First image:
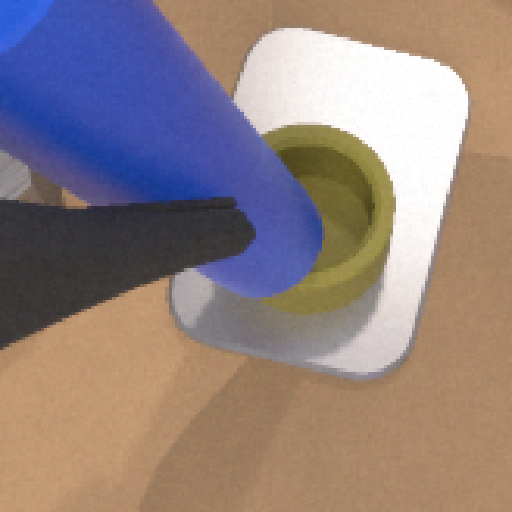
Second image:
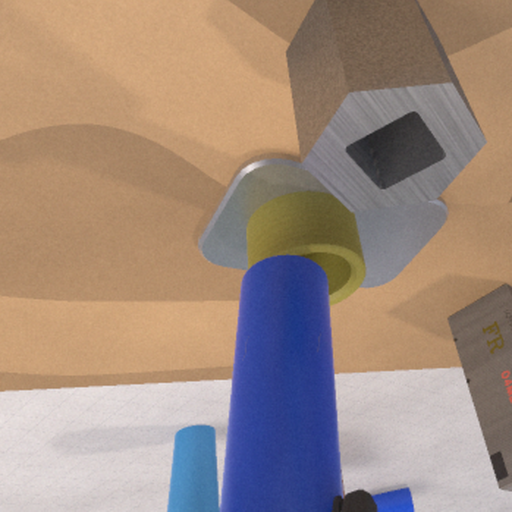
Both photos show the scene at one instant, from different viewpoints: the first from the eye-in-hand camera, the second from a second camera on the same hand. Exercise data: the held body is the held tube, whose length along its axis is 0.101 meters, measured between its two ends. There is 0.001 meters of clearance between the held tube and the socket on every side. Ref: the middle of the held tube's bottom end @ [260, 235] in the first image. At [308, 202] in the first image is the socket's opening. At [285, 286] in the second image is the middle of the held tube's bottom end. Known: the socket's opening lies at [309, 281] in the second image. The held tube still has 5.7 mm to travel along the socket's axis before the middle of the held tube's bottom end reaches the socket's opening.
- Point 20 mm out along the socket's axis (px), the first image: [305, 154]
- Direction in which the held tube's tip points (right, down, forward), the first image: [0.01, 0.25, 0.97]
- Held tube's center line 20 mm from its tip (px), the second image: [284, 365]
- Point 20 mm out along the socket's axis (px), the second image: [319, 361]
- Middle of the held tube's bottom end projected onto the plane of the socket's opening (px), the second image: [283, 264]
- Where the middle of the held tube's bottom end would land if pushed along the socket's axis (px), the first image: [262, 247]
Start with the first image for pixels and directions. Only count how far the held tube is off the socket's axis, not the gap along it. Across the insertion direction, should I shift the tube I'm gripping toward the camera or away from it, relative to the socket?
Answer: I should shift it away from the camera.
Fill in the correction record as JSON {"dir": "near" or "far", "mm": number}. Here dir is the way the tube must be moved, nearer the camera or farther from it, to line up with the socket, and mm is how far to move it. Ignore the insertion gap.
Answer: {"dir": "far", "mm": 6}
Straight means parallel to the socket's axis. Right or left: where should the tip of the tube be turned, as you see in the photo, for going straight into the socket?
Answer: left
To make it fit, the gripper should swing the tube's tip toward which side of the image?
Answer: Left
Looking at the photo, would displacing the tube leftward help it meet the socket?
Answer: No
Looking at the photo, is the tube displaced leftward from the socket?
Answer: Yes
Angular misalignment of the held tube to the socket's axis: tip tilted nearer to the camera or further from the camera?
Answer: Further
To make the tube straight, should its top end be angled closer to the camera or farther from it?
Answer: It should be angled farther from the camera.
